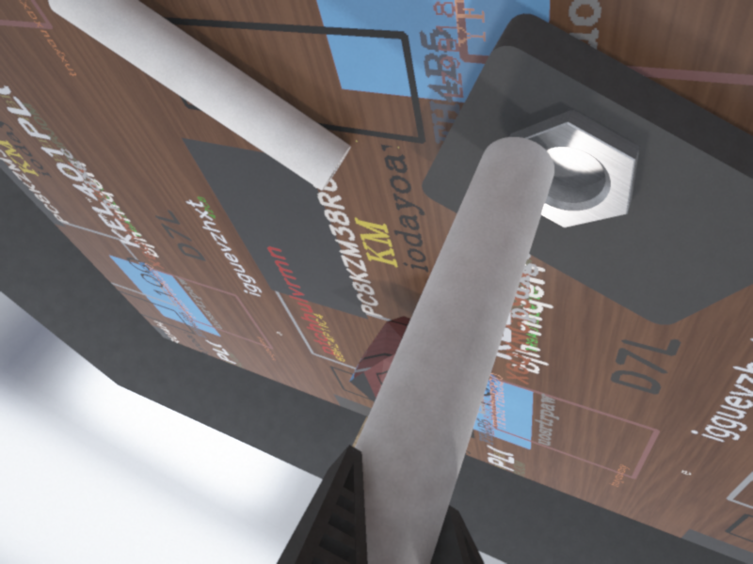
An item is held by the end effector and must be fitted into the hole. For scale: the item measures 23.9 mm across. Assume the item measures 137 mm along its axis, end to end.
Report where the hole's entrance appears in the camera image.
(565, 180)

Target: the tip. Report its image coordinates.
(517, 167)

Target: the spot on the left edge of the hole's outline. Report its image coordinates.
(530, 167)

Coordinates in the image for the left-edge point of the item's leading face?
(482, 155)

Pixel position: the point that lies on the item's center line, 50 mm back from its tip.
(474, 281)

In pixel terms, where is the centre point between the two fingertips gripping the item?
(394, 490)

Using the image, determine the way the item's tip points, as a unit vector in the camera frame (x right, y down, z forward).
[0.38, -0.75, 0.54]

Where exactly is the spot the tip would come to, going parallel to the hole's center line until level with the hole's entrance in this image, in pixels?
(520, 159)

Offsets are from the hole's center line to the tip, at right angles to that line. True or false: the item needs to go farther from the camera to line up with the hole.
True

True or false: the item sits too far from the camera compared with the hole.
False

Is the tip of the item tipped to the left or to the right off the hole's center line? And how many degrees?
Left, 3 degrees

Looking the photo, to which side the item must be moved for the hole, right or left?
Right

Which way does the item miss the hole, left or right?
left

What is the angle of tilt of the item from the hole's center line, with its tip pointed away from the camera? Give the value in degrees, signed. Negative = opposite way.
3

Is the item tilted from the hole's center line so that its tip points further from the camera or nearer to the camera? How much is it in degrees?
Further, 3 degrees
